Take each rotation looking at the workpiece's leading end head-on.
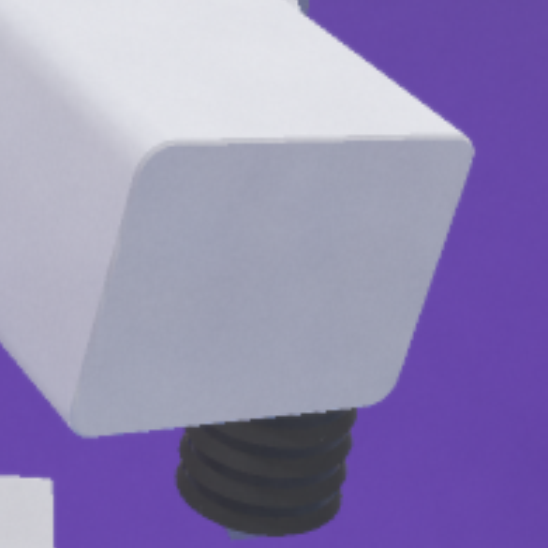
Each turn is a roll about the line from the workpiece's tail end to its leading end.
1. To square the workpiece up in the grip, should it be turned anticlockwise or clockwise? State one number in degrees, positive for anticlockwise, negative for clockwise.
+10.9
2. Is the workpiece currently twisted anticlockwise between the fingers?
no
